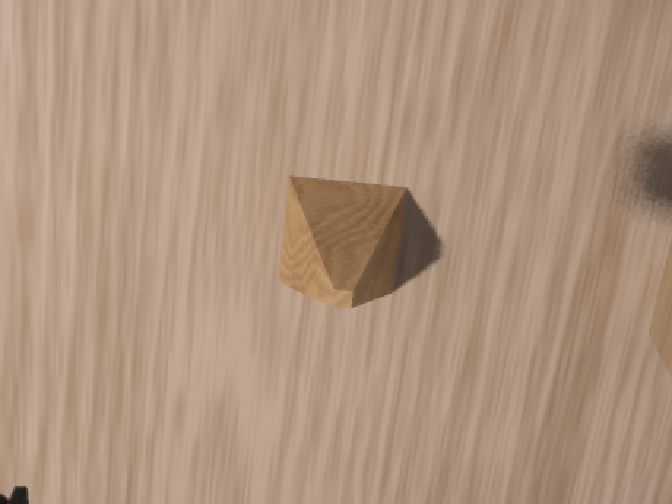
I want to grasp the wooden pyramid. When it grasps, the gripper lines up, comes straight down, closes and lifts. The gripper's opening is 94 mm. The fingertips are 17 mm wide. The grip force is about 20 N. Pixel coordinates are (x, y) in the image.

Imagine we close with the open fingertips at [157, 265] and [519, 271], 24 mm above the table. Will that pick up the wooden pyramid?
Yes.
